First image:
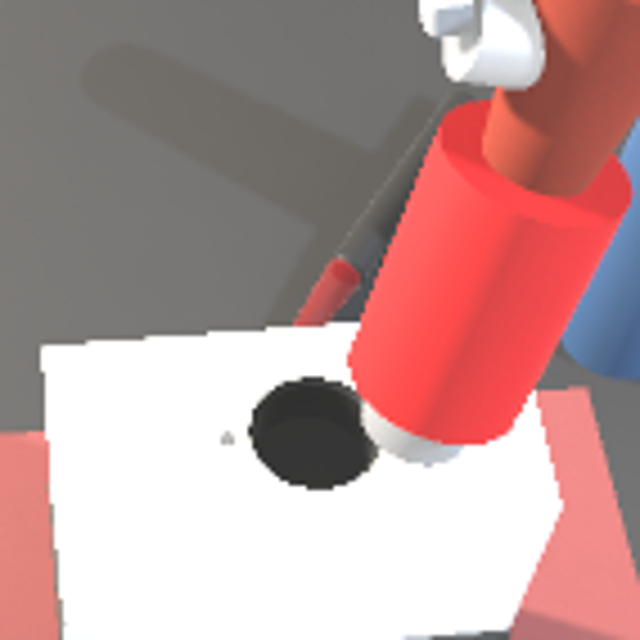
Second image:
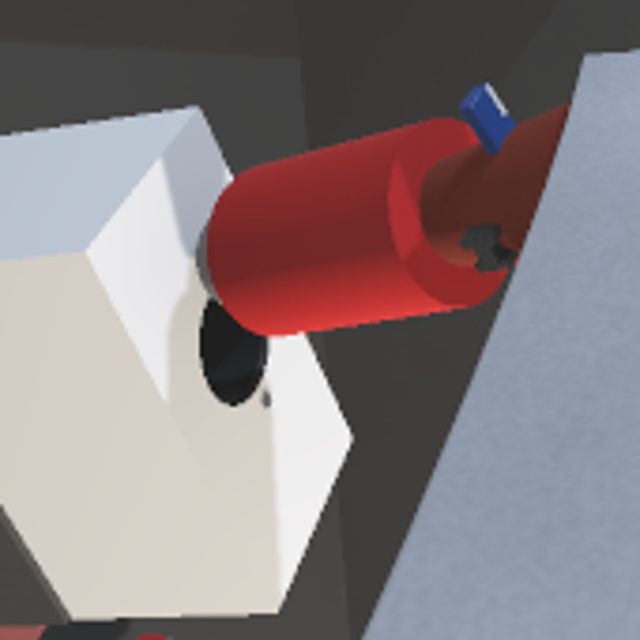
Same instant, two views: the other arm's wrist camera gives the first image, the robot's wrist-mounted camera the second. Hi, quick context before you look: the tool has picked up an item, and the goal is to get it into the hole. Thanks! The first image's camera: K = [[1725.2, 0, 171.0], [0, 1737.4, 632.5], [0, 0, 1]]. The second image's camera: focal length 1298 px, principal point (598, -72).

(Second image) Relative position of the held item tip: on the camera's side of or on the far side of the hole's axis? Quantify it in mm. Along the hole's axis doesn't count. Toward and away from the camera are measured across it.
Camera's side, 5.0 mm
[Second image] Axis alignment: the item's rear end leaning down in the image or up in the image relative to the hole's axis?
Up
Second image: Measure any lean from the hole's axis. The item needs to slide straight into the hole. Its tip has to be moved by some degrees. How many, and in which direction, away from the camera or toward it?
18 degrees, toward the camera.
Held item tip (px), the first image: (412, 429)
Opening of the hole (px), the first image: (315, 432)
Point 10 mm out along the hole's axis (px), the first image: (323, 387)
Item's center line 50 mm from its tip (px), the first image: (569, 89)
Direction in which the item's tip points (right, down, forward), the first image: [-0.24, 0.64, 0.73]
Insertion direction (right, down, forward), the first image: [-0.03, 0.46, 0.89]
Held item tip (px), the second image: (235, 257)
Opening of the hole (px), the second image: (235, 339)
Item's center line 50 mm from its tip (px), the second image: (513, 198)
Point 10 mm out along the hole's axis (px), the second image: (298, 333)
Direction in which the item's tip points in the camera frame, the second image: [-0.80, 0.27, 0.53]
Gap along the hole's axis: 3.6 mm
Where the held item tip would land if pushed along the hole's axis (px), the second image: (213, 259)
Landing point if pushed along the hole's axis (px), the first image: (407, 444)
